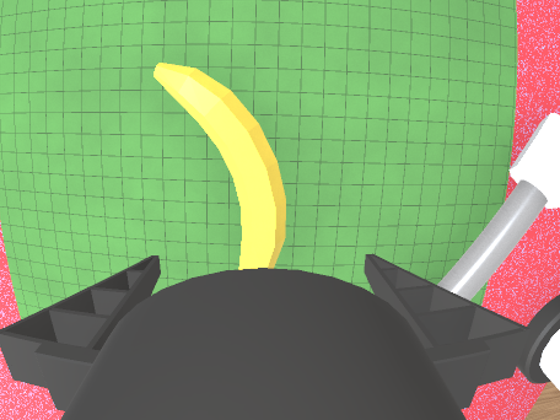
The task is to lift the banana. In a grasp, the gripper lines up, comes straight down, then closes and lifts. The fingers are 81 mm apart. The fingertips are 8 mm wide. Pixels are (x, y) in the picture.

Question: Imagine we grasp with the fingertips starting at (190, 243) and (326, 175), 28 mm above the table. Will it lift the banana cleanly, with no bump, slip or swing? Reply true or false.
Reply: false
